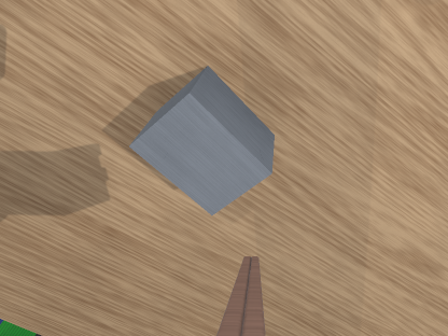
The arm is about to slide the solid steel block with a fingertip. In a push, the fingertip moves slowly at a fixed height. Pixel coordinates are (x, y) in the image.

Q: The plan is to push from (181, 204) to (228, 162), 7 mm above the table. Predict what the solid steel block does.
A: It slides, and turns counterclockwise by about 25° (seen from above).
